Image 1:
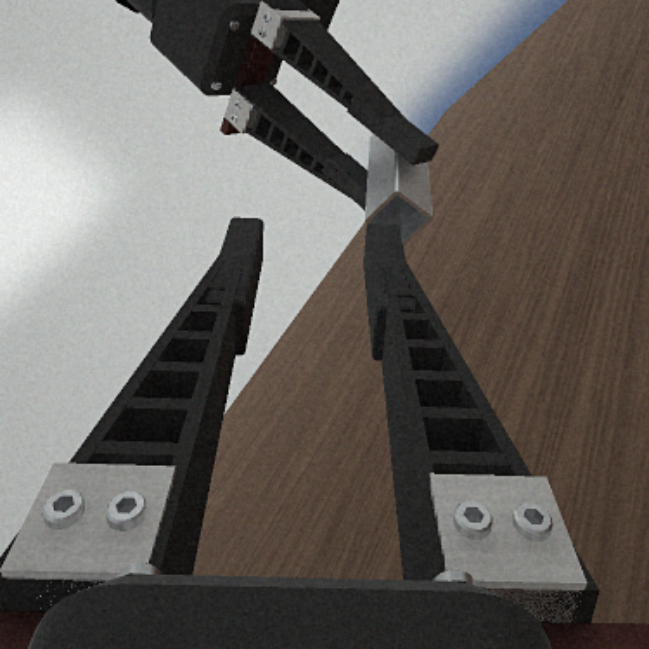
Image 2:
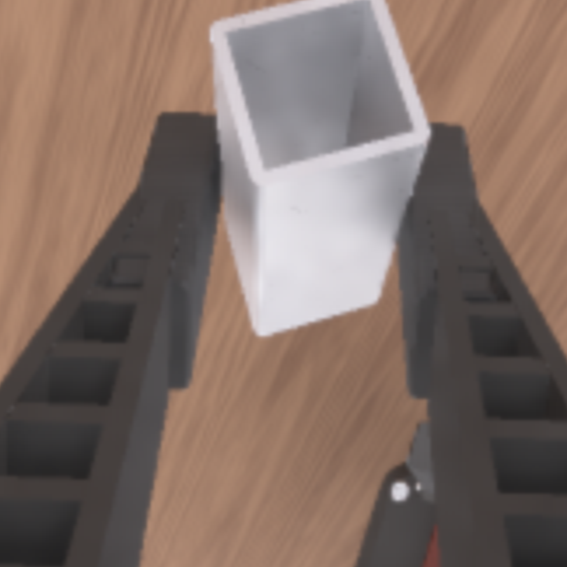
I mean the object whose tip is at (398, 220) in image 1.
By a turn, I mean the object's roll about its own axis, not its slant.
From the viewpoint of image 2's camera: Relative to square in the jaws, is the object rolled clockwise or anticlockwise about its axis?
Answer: anticlockwise

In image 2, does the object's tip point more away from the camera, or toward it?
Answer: away
